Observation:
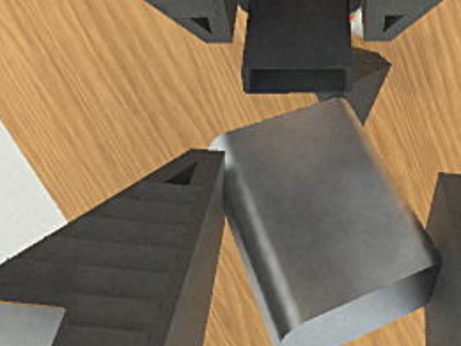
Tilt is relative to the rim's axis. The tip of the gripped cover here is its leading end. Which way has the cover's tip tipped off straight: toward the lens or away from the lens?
Away from the lens, by 2°.

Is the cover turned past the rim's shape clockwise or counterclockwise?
clockwise

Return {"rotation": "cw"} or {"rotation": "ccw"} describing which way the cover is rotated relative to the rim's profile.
{"rotation": "cw"}

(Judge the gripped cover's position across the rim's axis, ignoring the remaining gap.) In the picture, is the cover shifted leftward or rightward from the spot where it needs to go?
It's shifted leftward.

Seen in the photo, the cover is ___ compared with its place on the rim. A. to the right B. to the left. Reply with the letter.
B

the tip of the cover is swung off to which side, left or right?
left

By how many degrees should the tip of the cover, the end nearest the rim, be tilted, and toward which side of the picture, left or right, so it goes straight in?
24° to the right

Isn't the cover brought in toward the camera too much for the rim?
No

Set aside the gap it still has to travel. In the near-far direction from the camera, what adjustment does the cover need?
Move it nearer the camera.

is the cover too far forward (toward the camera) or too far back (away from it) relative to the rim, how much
too far back, 1.9 mm
